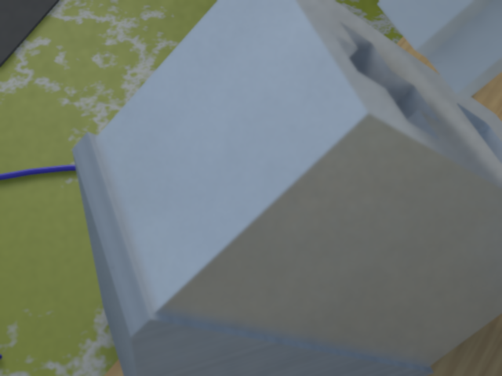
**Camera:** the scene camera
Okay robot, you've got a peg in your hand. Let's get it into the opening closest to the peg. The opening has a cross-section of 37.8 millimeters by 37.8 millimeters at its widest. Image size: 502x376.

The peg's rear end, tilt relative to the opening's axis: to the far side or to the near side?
far side

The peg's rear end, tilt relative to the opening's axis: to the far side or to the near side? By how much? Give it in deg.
far side, 4°

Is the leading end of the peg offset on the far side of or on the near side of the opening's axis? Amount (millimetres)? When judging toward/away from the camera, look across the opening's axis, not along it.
far side, 6.0 mm

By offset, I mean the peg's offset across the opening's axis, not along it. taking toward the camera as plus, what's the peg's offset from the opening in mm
-6.0 mm

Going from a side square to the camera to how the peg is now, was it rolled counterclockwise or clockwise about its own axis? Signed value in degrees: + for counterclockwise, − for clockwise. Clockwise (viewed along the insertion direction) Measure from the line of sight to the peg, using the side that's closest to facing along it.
-16

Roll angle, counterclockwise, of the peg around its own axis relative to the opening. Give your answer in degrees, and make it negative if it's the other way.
24

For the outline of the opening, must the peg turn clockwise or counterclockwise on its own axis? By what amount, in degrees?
clockwise, 24°
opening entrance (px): (388, 79)
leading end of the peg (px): (414, 40)
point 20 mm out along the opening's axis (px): (450, 20)
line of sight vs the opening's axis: 79°

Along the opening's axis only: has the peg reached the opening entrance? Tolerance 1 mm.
no
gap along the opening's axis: 10.2 mm
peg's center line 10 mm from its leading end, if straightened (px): (445, 10)
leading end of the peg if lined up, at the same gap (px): (419, 49)
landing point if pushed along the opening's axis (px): (384, 68)
